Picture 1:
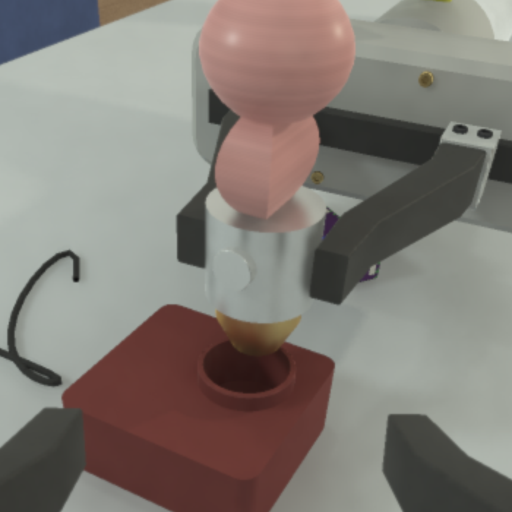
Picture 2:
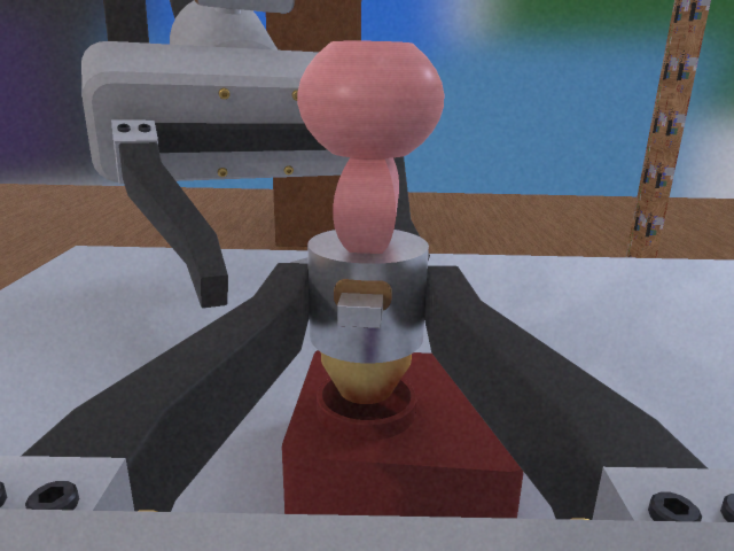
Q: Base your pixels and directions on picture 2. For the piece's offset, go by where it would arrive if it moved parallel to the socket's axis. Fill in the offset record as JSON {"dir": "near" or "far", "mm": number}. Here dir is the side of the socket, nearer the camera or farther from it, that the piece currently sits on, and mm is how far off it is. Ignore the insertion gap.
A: {"dir": "near", "mm": 5.7}
